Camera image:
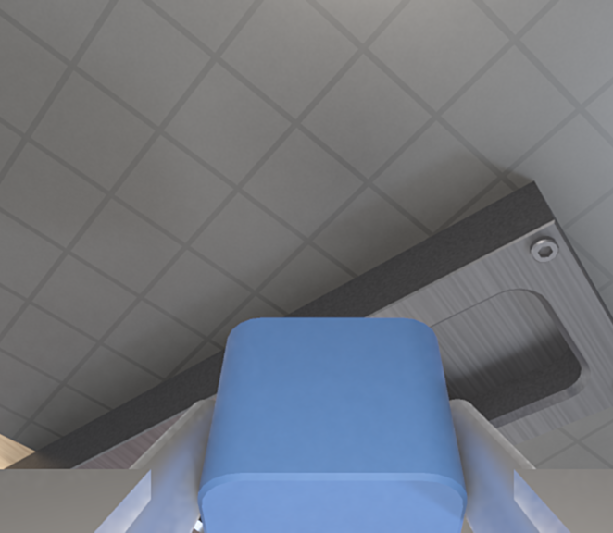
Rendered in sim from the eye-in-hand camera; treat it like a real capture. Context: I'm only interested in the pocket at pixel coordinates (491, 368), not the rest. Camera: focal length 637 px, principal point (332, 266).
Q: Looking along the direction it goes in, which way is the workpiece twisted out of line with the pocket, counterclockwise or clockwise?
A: It's twisted 35° clockwise out of line.
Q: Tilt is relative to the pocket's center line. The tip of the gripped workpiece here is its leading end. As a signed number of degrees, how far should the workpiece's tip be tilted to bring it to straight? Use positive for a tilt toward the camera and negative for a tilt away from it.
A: -3°
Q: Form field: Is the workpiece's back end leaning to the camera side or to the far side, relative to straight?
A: The back end leans 3° to the far side.
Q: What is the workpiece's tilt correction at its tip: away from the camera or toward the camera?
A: The tip needs 3° away from the camera.
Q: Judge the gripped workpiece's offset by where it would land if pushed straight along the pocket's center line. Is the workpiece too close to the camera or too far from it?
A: Too close
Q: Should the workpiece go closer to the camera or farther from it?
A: Farther
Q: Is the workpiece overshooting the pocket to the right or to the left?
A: left
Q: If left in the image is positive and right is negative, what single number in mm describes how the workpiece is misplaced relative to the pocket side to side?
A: +38.6 mm
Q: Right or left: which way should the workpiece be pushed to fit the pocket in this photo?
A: It should be pushed to the right.
